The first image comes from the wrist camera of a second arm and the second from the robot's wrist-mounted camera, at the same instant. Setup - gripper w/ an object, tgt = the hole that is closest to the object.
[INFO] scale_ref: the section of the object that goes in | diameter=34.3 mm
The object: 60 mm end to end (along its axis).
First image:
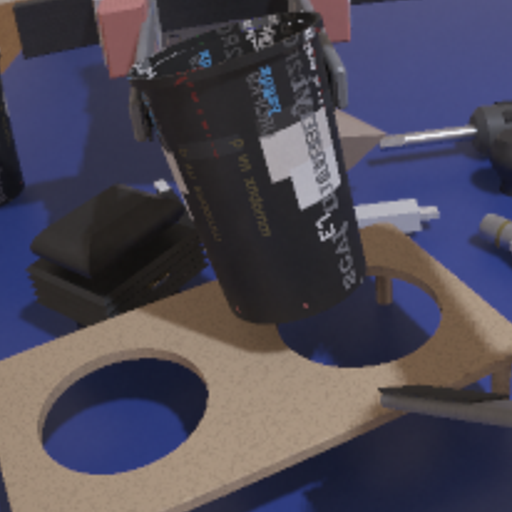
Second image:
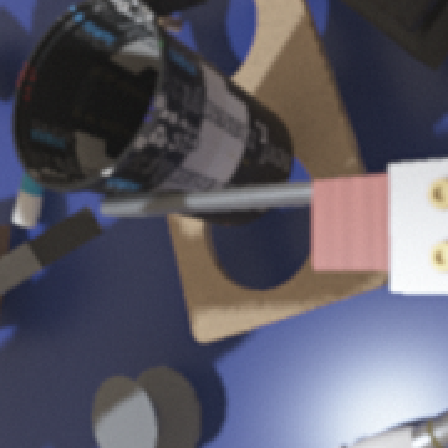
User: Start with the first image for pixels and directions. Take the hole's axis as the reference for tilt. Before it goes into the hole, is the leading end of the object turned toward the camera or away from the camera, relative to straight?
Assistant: toward

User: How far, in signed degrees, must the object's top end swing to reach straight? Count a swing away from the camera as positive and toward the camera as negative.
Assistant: -6°

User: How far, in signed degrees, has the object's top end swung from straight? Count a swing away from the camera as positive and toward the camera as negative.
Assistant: +6°

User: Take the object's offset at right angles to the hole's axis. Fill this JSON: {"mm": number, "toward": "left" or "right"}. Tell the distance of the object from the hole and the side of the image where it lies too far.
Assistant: {"mm": 14.0, "toward": "left"}

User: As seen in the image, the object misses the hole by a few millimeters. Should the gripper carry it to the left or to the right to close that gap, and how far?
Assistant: To the right, 14.0 mm

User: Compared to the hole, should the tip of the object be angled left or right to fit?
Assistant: Left.

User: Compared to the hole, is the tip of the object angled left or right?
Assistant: Right.

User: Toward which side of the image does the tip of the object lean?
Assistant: Right
